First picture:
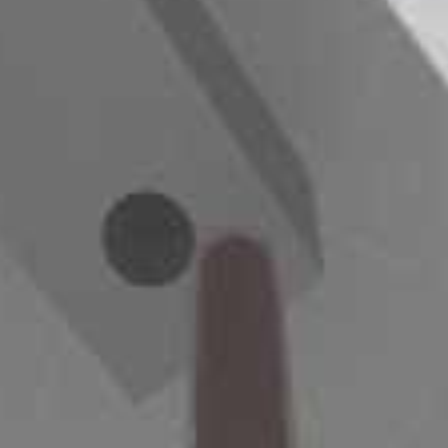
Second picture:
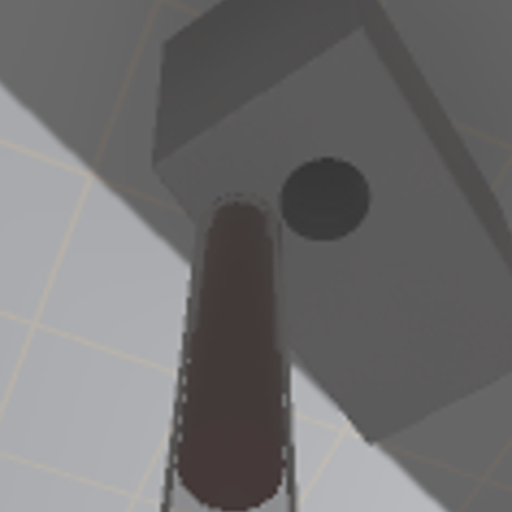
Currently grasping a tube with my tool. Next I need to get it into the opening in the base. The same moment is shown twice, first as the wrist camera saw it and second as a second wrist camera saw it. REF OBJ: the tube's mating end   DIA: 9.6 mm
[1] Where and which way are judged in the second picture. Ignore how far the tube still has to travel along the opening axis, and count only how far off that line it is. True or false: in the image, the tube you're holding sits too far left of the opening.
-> True
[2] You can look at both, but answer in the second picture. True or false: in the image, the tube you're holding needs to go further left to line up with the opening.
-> False
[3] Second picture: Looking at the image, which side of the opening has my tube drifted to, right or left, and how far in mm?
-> Left, 10.0 mm
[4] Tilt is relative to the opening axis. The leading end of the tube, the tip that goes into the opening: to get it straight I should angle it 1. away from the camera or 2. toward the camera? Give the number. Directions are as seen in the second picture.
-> 2
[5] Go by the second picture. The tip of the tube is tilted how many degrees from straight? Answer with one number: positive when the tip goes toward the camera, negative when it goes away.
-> -8°
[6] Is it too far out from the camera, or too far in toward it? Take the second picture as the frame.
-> Too far in toward the camera, 1.3 mm.
